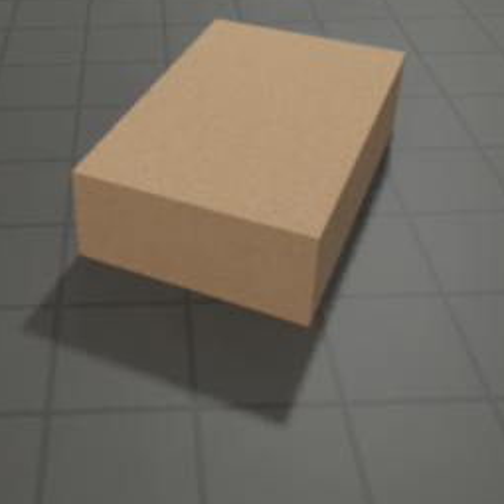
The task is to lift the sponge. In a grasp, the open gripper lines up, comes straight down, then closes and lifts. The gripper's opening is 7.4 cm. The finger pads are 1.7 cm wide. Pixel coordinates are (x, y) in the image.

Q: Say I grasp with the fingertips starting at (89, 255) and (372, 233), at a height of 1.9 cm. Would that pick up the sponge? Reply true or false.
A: false
